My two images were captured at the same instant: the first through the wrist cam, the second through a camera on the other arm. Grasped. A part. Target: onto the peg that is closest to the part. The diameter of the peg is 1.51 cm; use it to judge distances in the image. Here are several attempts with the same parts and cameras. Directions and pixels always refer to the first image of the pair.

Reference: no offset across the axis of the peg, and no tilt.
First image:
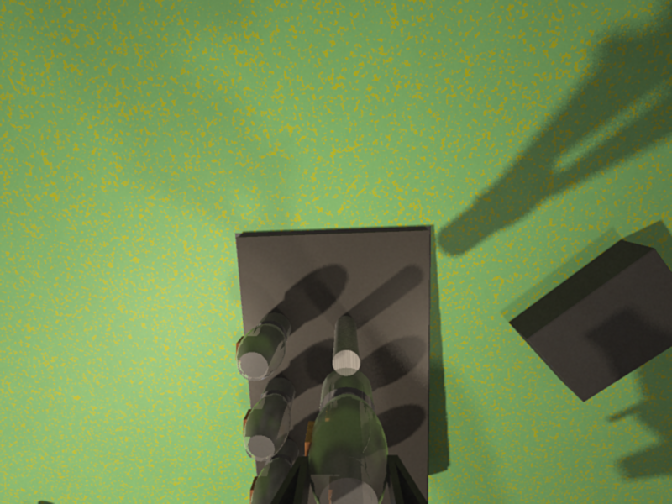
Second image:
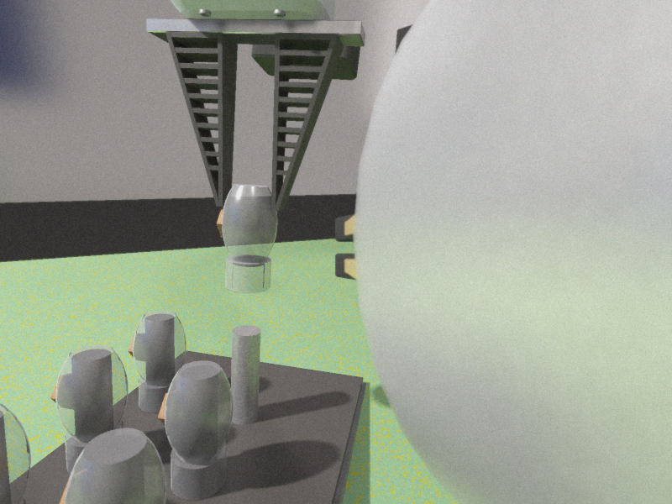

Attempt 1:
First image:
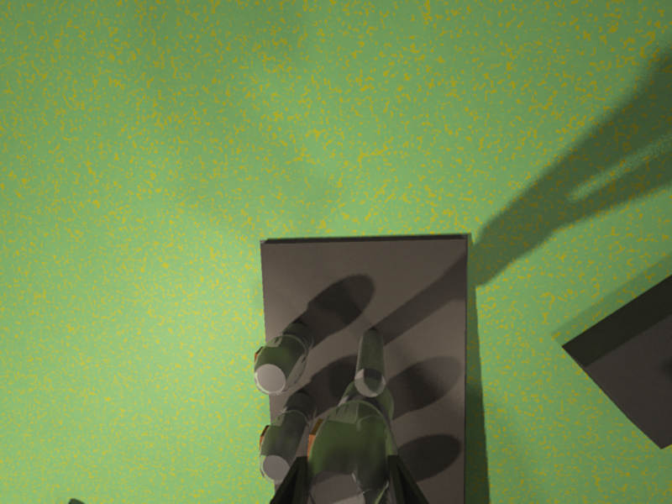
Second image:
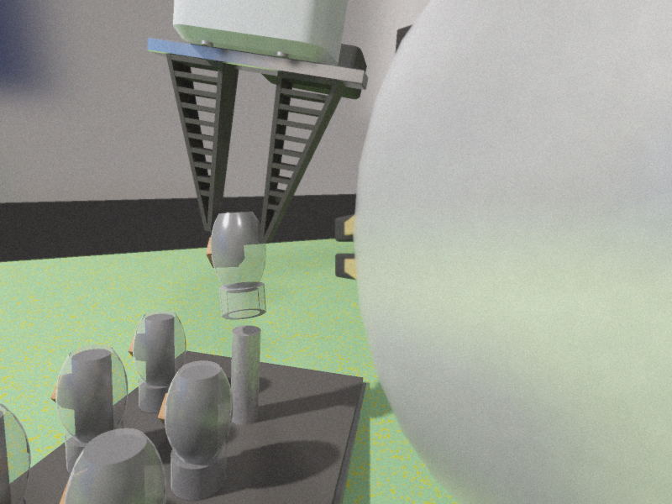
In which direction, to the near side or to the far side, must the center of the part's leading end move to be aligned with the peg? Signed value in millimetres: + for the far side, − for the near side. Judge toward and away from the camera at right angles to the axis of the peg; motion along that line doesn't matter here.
-3.4
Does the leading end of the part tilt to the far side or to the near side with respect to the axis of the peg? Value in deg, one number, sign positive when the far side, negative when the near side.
3
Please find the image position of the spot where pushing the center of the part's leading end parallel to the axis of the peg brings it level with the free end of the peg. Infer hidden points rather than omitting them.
[369, 388]

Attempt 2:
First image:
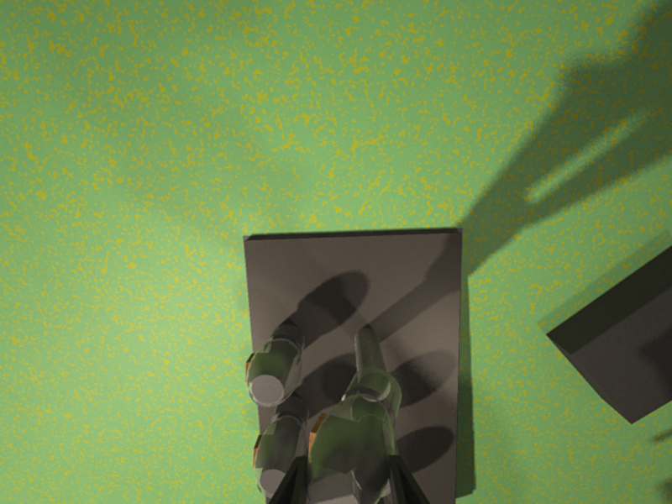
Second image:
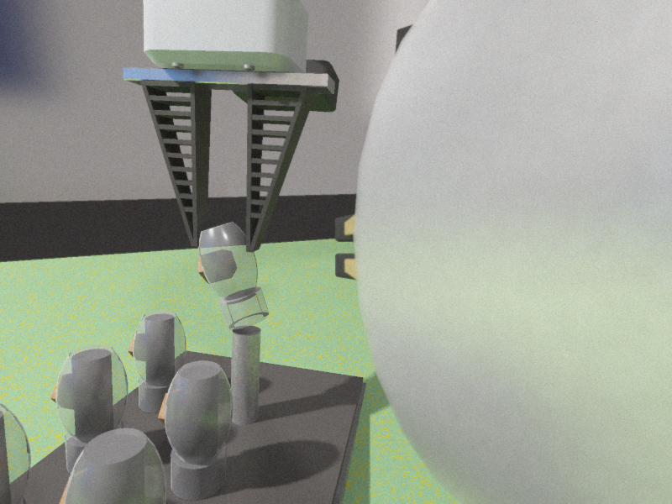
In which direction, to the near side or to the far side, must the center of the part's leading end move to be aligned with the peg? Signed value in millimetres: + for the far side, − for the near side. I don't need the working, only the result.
1.8
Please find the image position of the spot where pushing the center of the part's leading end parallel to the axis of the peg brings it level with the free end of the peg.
[375, 383]

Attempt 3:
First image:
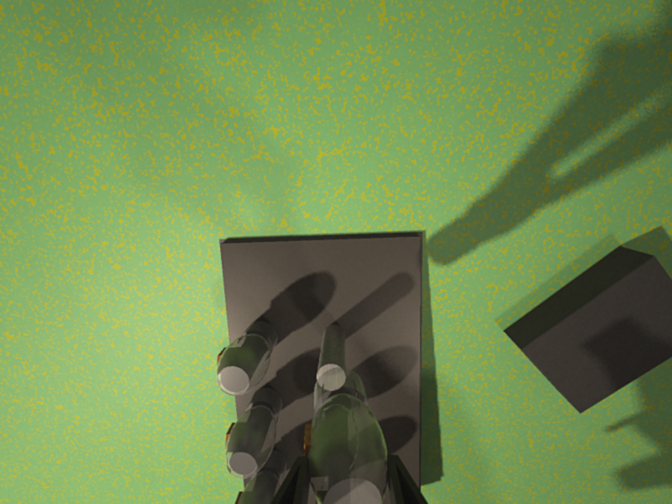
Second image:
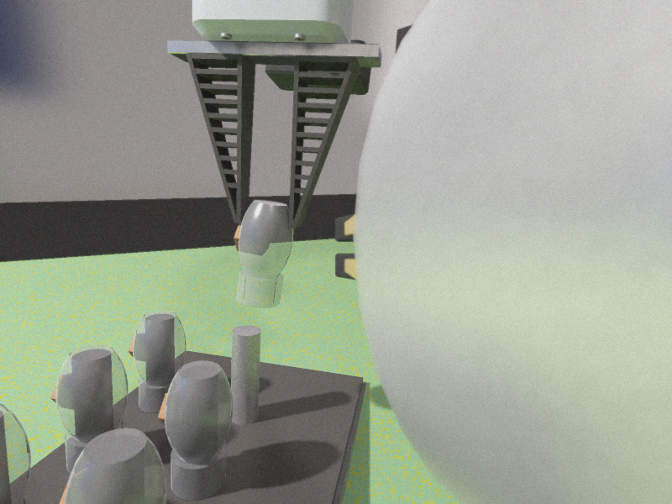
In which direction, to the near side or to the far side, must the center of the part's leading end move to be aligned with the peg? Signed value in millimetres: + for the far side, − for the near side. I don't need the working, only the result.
4.1
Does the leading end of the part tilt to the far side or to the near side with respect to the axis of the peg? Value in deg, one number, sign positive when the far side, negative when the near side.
0
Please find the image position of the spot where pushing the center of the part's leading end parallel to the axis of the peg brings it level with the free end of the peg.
[339, 370]

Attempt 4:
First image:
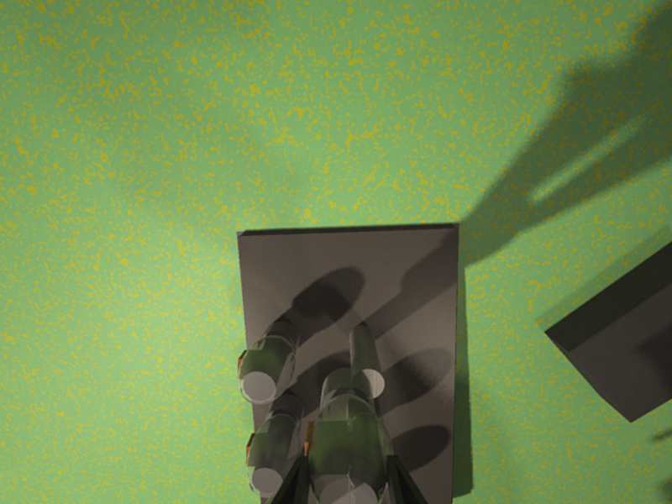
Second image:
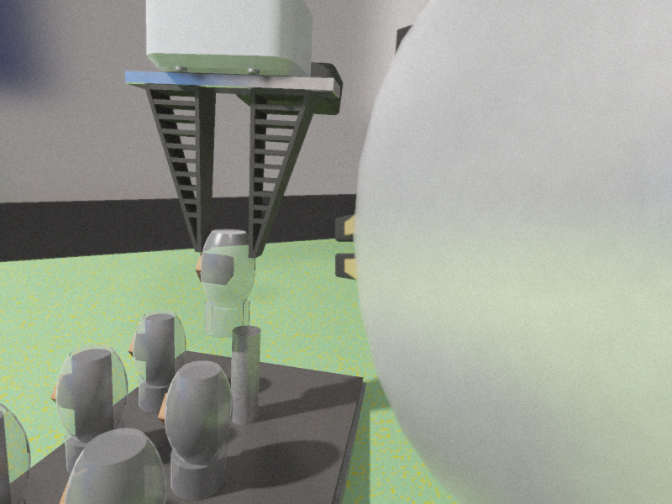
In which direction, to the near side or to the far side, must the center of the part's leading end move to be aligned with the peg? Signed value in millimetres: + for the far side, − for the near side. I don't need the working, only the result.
-2.3
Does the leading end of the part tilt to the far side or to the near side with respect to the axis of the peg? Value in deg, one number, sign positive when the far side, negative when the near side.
0
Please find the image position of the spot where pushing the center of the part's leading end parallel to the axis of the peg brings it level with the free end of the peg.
[347, 390]

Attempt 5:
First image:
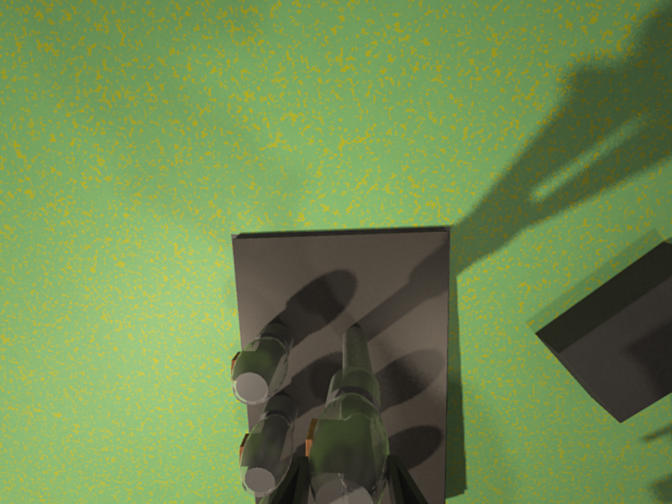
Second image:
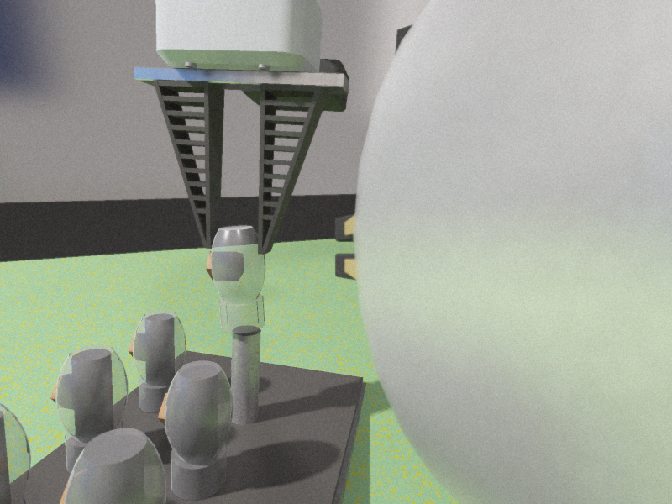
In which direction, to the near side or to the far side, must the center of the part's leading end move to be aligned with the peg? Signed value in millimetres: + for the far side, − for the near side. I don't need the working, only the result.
0.0
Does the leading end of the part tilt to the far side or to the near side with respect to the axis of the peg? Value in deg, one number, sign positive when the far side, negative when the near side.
-1
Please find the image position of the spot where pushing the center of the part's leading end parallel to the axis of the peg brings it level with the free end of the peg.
[354, 385]
